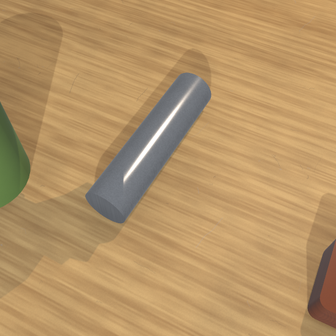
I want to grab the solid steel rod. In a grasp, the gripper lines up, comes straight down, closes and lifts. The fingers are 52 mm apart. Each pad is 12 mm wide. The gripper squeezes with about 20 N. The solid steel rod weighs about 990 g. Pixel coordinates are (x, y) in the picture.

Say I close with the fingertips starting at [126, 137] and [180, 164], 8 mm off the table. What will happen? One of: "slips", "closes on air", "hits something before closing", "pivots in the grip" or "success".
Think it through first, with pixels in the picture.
Way in: clear.
The fingers overlap it by 27 mm from their tips.
Width at the pads: 34 mm
Once gripped, the pads press on it head-on.
Weight: about 990 g
Center of mass: [153, 143], 1 mm horizontally from the middle of where it's gripped
The pads can hold that.
Answer: success
